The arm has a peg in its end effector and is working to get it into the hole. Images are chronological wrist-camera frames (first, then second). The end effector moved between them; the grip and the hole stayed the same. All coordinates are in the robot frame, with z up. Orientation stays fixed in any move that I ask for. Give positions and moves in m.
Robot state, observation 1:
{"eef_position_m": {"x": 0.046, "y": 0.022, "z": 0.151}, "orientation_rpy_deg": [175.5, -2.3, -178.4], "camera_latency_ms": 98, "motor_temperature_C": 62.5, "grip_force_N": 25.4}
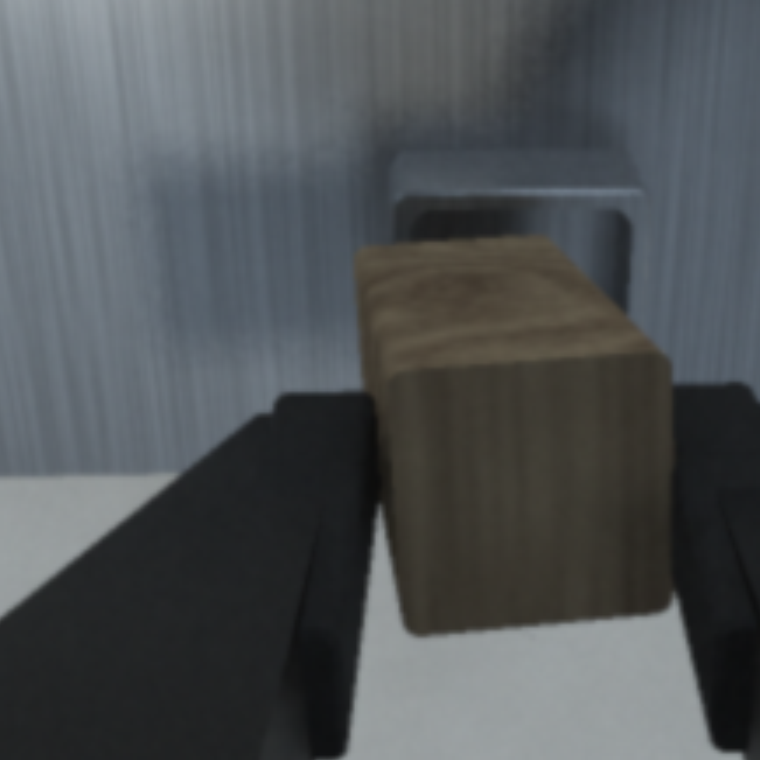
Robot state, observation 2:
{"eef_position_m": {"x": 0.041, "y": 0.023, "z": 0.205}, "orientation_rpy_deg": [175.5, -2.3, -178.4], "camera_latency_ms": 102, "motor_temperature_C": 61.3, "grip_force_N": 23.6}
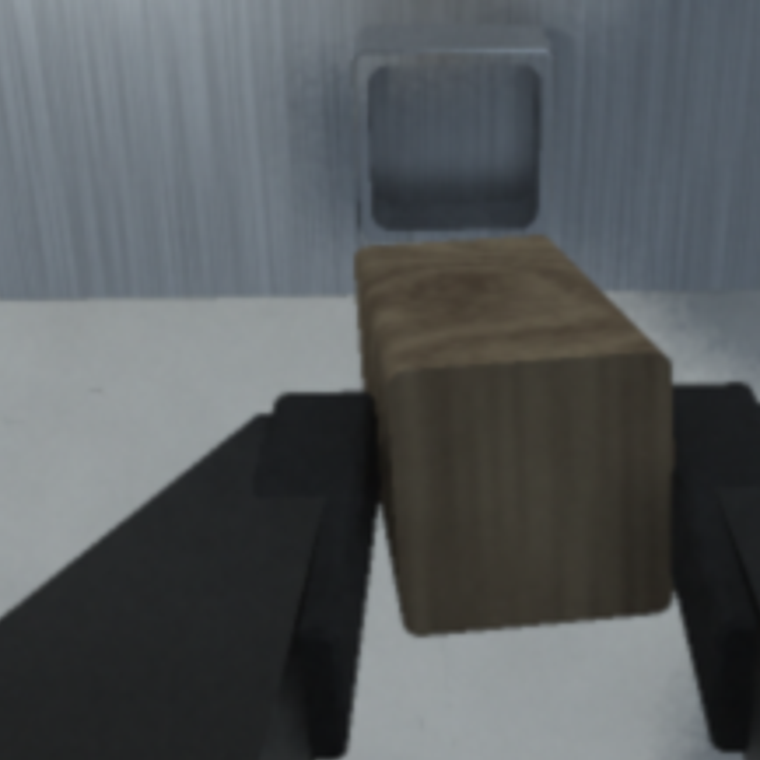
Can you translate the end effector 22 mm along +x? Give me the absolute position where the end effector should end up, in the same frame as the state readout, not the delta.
{"x": 0.063, "y": 0.023, "z": 0.205}
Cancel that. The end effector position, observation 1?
{"x": 0.046, "y": 0.022, "z": 0.151}
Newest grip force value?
23.6 N
